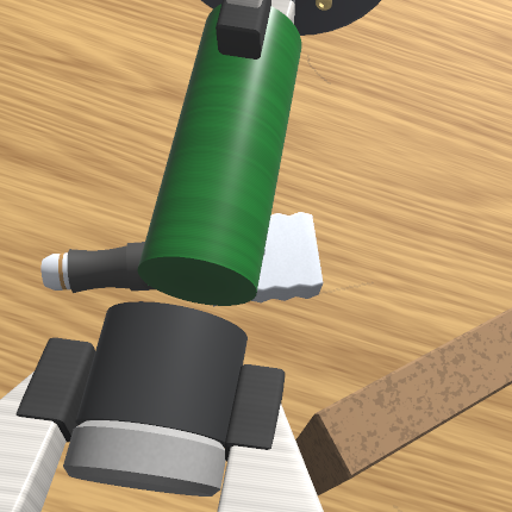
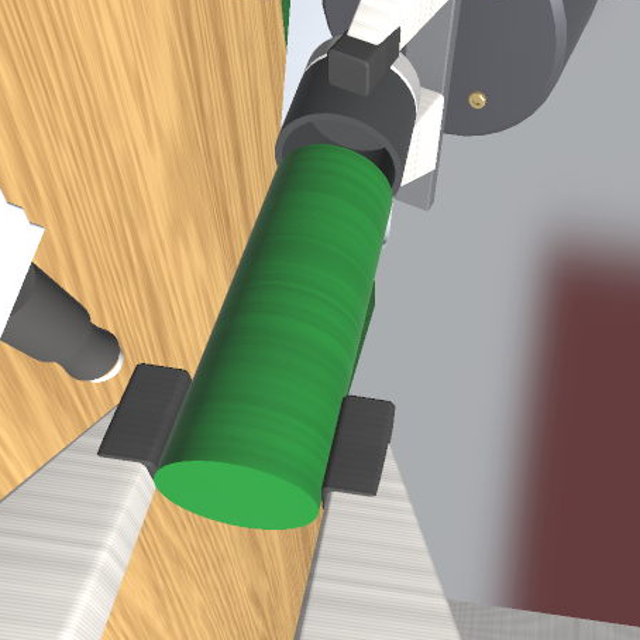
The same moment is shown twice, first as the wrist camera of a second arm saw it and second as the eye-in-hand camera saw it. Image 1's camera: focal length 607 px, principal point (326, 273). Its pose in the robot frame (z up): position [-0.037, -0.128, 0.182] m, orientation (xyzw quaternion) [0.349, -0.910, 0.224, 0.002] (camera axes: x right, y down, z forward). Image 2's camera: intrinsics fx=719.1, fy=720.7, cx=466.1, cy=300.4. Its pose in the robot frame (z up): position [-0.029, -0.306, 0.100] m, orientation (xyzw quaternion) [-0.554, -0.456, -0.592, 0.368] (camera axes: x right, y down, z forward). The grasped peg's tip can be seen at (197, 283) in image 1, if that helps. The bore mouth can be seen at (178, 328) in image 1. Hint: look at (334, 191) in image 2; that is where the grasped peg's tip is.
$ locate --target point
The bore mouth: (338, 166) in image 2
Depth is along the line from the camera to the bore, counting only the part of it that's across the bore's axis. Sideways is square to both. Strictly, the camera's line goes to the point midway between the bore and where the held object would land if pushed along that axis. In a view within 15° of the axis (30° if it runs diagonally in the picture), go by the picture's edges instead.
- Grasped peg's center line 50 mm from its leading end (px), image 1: (241, 91)
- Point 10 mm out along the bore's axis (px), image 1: (188, 282)
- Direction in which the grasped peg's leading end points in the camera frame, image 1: [-0.12, 0.90, -0.41]
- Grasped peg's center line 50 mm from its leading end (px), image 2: (267, 401)
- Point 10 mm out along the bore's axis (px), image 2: (328, 198)
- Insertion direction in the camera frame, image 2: [0.10, -0.78, 0.62]
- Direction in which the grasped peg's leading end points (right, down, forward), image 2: [0.10, -0.78, 0.62]
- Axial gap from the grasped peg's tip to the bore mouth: 10 mm
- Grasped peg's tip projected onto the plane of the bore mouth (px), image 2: (343, 160)
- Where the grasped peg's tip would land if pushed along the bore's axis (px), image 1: (188, 327)
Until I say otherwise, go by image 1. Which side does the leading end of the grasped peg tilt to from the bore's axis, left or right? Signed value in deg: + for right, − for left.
0
